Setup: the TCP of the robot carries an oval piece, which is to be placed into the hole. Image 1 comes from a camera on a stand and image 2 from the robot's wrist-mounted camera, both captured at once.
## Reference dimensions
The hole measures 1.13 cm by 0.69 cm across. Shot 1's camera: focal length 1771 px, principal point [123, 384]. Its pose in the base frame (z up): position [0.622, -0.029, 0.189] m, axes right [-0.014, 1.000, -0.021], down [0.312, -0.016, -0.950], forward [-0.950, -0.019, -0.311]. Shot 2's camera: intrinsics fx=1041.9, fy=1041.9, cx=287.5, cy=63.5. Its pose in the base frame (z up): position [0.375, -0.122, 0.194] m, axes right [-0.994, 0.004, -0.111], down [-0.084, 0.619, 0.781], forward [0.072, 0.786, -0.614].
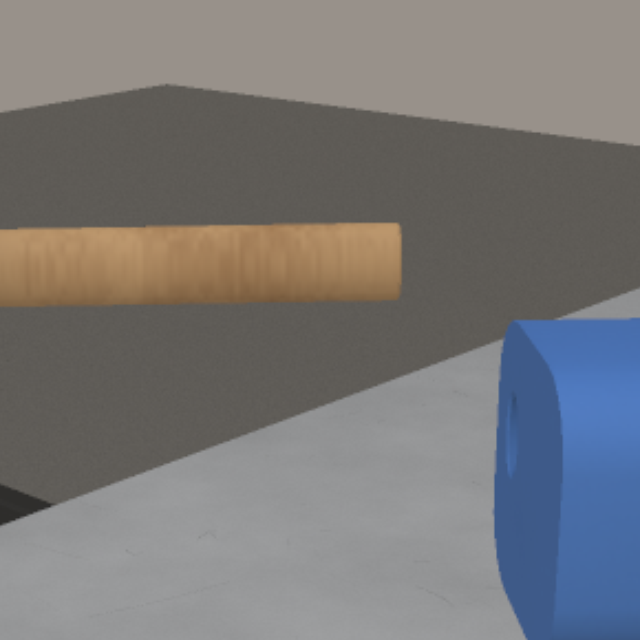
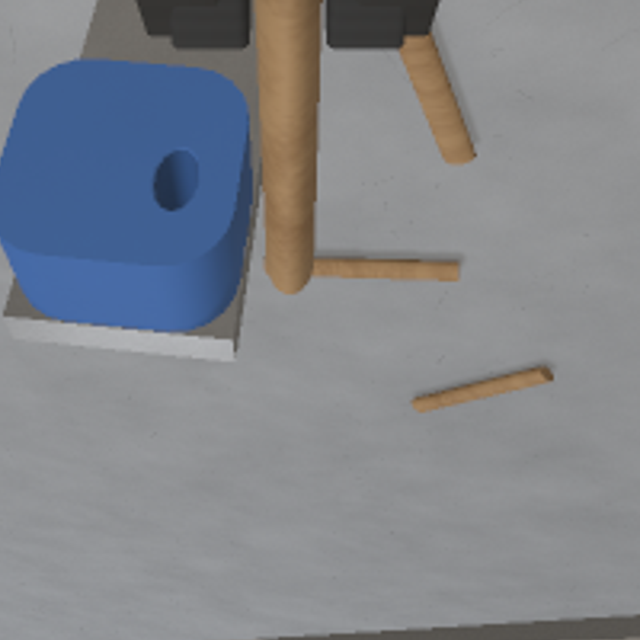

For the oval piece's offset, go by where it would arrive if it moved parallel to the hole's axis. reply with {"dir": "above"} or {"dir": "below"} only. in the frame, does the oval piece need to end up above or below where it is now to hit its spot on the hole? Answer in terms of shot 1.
{"dir": "below"}

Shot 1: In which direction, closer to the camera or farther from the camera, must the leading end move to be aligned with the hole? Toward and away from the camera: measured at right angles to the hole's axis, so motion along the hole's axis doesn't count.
closer

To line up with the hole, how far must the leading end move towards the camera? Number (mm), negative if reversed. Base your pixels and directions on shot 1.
13.7

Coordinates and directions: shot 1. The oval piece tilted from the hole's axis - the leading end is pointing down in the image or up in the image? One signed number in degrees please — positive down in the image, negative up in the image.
0
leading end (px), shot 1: [399, 261]
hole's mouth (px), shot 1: [511, 435]
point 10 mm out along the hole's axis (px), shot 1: [435, 436]
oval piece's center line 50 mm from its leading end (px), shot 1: [39, 267]
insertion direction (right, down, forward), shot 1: [1.00, -0.02, -0.02]
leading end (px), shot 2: [290, 258]
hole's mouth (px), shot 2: [176, 178]
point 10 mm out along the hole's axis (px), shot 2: [170, 142]
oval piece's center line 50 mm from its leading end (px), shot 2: [288, 17]
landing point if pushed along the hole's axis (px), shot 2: [290, 299]
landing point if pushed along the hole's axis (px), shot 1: [490, 260]
